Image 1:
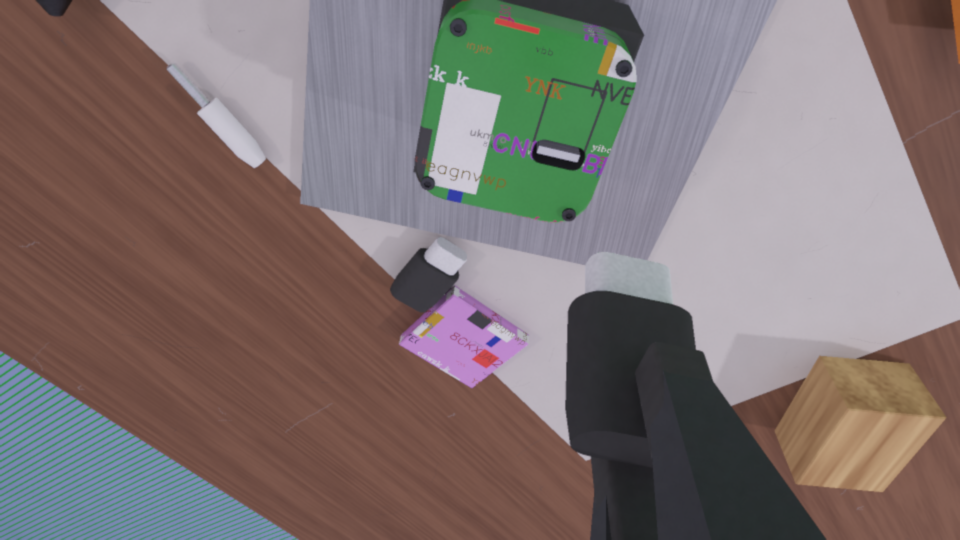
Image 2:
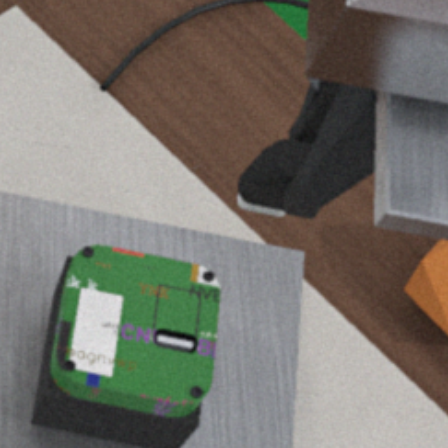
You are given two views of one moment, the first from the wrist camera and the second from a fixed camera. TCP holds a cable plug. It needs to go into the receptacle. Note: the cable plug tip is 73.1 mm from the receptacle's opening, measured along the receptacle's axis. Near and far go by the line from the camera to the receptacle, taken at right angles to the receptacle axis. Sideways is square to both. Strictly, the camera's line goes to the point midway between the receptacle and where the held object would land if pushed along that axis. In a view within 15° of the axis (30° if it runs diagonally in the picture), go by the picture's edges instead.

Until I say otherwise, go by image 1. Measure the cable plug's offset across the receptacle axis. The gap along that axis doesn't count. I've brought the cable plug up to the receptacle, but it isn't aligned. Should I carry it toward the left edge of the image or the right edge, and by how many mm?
The left edge, 12 mm

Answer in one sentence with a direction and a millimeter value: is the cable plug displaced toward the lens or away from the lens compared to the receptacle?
It is displaced 11 mm toward the lens.

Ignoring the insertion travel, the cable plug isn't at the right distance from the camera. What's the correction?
Move it farther from the camera.

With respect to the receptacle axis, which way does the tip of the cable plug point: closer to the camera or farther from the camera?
Closer

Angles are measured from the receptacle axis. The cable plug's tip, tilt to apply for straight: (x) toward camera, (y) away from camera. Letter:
y

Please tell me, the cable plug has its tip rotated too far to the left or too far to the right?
Too far to the right.

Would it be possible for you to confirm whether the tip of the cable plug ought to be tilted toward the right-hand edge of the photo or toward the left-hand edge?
It ought to be tilted toward the left-hand edge.
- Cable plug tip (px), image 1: (627, 269)
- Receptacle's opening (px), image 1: (558, 155)
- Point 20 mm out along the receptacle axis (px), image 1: (561, 188)
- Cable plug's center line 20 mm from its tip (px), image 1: (631, 361)
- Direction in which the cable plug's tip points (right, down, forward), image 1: [0.11, -0.79, 0.60]
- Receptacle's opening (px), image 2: (175, 340)
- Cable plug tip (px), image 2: (263, 201)
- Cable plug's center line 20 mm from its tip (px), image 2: (285, 180)
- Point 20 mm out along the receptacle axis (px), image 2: (191, 316)
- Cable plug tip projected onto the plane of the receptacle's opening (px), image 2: (194, 308)
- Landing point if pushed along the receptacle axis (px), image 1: (592, 113)
